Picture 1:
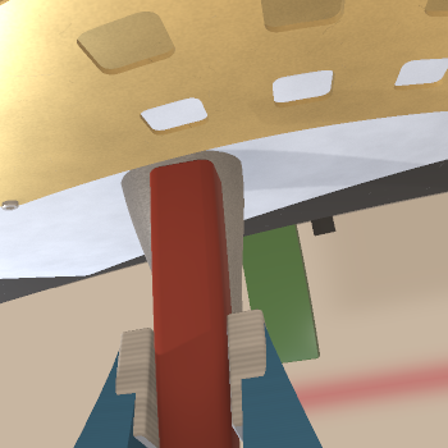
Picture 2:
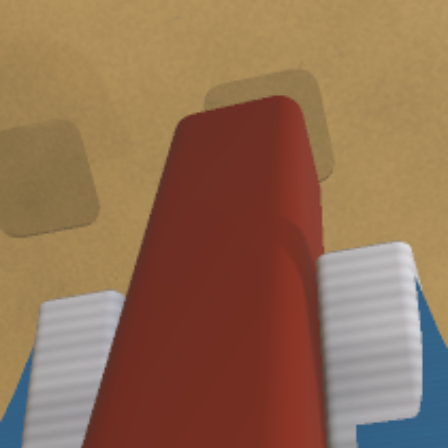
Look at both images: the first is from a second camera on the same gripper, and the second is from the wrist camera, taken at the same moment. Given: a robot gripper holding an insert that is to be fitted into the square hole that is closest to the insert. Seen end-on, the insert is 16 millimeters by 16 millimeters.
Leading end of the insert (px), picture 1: (186, 177)
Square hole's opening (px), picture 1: (175, 117)
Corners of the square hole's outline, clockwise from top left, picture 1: (136, 113), (198, 95), (211, 122), (156, 137)
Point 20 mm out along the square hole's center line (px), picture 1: (187, 185)
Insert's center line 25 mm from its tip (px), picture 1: (191, 270)
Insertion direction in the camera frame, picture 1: [-0.17, -0.99, 0.05]
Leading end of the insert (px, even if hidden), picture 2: (248, 163)
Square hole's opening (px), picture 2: (269, 134)
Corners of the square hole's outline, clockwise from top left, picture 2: (198, 88), (314, 64), (338, 179), (225, 200)
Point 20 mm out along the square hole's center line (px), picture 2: (247, 167)
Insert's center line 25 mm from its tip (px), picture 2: (238, 254)
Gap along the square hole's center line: 18 mm
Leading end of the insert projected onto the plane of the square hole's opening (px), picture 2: (267, 134)
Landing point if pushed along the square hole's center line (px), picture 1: (176, 117)

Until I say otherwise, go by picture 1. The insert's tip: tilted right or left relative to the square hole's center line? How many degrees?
6° right

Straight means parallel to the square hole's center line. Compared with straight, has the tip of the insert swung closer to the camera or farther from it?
farther

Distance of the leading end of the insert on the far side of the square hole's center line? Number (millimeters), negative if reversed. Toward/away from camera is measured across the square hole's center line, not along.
0
